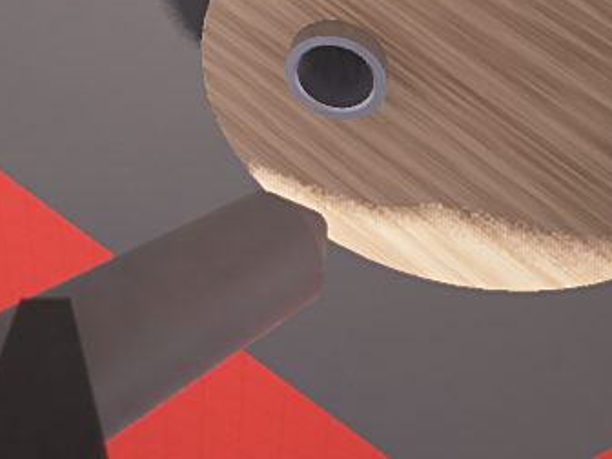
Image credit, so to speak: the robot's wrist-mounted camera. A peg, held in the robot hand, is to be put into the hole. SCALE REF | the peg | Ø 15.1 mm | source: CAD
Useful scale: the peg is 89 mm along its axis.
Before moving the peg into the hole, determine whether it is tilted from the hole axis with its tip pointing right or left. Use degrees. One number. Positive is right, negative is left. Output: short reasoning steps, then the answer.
Tip at x=317, y=222
30 mm back along its center line: x=166, y=309
If it were straight, that would be at x=284, y=437
The difference has a component of 145.1 px left
At about 9.35 px/mm, that's 145.1 / 9.35 = 15.5 mm
Its tail end leans asin(15.5 / 30) = 31° that way, so its tip points right
=> 31
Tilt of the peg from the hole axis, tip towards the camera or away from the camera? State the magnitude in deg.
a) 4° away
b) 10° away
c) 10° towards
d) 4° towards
b
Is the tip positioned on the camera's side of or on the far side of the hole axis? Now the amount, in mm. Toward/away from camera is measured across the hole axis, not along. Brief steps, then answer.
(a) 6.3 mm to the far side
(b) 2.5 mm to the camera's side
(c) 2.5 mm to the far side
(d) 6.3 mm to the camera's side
Tip at x=317, y=222, hole at x=334, y=78
Gap along the axis ≈ 42.2 mm
Pushed straight in, it lands at x=341, y=70
Its miss has a component of 9.7 px towards the camera
Scale that way ≈ 3.91 px/mm
Offset = 9.7 / 3.91 = 2.5 mm
=> b
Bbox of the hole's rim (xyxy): [296, 47, 373, 109]
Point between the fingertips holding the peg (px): x=41, y=366
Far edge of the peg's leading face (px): x=315, y=232
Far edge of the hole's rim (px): x=329, y=108
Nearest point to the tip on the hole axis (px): x=307, y=231
